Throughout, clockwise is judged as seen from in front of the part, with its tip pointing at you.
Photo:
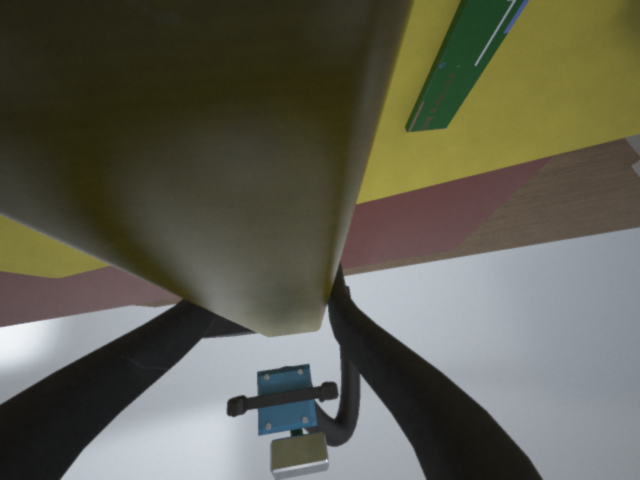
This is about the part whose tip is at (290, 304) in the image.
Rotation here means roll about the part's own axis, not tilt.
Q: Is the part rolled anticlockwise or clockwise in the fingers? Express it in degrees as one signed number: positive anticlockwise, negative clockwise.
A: -6.6
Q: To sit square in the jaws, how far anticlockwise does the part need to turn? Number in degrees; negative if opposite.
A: +6.6
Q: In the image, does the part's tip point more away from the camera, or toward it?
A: away
